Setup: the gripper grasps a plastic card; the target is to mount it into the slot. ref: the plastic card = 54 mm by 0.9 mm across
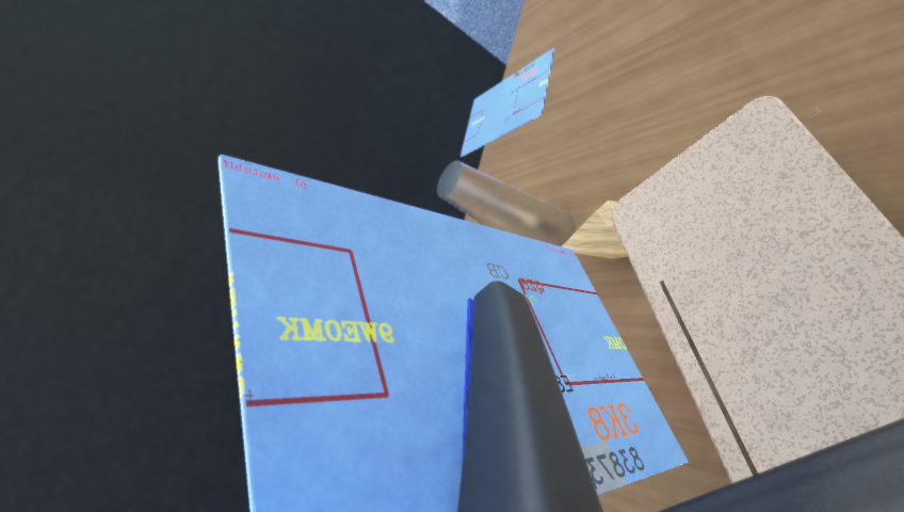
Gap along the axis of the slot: 31.3 mm
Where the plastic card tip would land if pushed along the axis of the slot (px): (687, 362)
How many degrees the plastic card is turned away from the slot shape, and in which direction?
3° counterclockwise
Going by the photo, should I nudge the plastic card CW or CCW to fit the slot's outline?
Nudge it 3° CW.
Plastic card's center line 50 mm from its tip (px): (468, 337)
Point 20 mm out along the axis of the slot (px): (664, 356)
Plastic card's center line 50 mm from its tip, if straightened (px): (456, 297)
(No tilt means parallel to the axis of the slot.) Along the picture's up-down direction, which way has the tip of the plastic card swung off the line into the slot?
Upward
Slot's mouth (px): (702, 366)
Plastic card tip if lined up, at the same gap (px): (638, 349)
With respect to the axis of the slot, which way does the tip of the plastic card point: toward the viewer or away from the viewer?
Away
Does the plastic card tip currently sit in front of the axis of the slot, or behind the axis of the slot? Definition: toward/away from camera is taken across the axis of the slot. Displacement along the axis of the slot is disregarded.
Behind
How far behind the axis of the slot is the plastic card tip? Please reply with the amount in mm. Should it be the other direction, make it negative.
+4.2
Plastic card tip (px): (622, 344)
